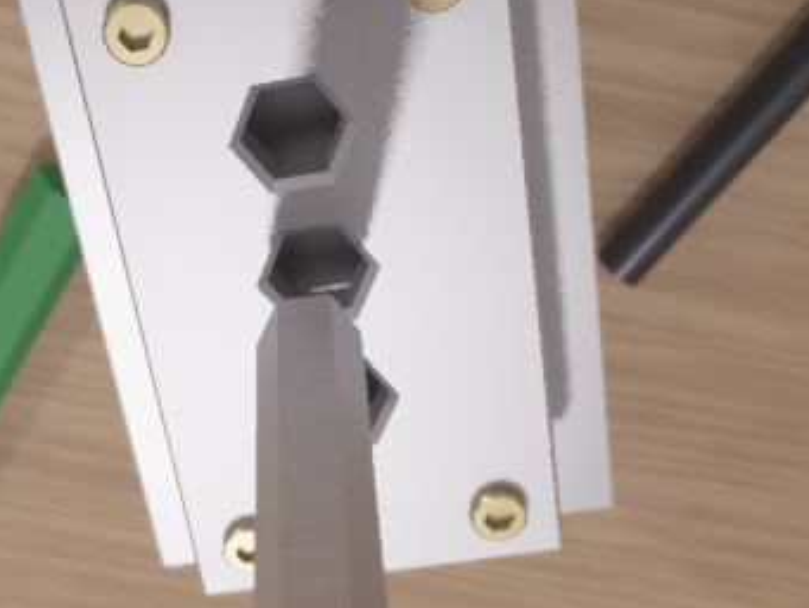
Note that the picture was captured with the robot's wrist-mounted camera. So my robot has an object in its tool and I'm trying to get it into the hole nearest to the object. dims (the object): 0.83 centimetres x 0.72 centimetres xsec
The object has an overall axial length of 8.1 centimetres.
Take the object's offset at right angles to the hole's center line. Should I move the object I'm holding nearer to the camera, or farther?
I should move it nearer.
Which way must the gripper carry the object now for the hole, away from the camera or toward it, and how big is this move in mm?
Toward the camera, 1.3 mm.
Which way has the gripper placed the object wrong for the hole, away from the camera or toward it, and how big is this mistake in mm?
Away from the camera, 1.3 mm.
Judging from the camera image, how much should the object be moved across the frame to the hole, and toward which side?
0.8 mm toward the right
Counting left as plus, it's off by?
0.8 mm
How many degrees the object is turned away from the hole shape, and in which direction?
3° clockwise
